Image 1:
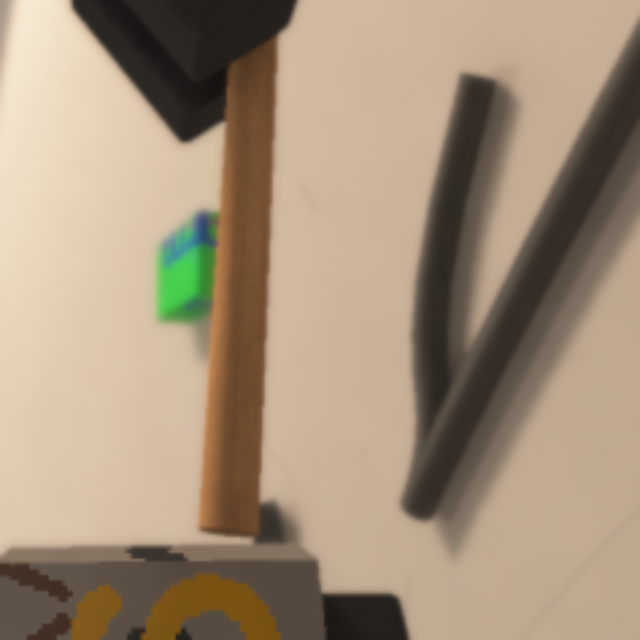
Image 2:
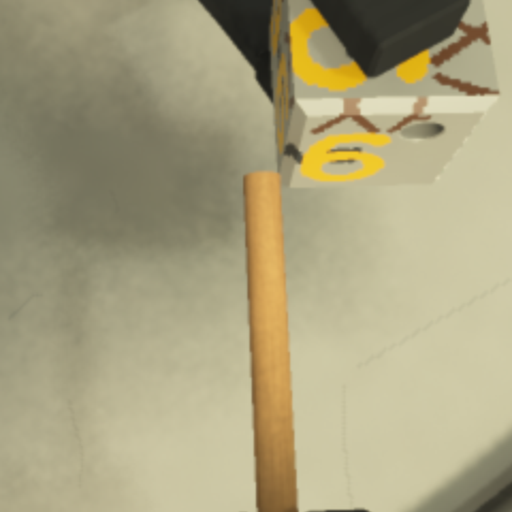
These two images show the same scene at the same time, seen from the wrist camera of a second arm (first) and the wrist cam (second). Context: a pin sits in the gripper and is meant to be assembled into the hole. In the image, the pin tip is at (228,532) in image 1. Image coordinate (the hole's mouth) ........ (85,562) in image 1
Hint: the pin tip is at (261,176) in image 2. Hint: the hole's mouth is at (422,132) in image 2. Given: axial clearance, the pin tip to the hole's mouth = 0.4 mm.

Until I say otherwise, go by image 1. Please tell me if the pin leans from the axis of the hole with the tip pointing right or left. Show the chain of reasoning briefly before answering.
Tip at (228,532)
30 mm back along its center line: (246,183)
If it were straight, that would be at (209,181)
The difference has a component of 37.4 px right
At about 10.97 px/mm, that's 37.4 / 10.97 = 3.4 mm
Its tail end leans asin(3.4 / 30) = 7° that way, so its tip points left
Final answer: Left
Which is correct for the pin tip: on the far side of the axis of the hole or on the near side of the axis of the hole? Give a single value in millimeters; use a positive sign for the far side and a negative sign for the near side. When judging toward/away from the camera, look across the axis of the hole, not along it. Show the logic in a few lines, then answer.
Image 1: tip at (228,532), hole at (85,562)
Image 2: tip at (261,176), hole at (422,132)
Let g be the gap along the axis, d the offset away from image 1's camera, and s the offset to the right in image 1
s ≈ 12.1 mm
In image 1 it looks 2.1 mm out along the axis: 1.0 g - 0.09 d + 0.01 s = 2.1
In image 2 it looks -20.5 mm across the axis (right is positive): 0.96 d - 0.28 s = -20.5
Solving: g = 0.4 mm, d = -17.8 mm
Final answer: -17.8
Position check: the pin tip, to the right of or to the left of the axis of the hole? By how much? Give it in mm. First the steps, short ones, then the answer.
Tip at (228,532), hole at (85,562)
Gap along the axis ≈ 0.4 mm
Pushed straight in, it lands at (228,537)
Its miss has a component of 142.3 px right
Scale that way ≈ 11.76 px/mm
Offset = 142.3 / 11.76 = 12.1 mm
Final answer: Right, 12.1 mm
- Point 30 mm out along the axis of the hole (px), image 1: (88,259)
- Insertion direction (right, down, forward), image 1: [0.01, 0.88, -0.47]
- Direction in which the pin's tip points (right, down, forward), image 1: [-0.11, 0.88, -0.47]
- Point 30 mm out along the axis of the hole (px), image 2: (459,408)
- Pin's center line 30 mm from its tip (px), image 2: (273,426)
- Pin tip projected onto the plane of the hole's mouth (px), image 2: (261,173)
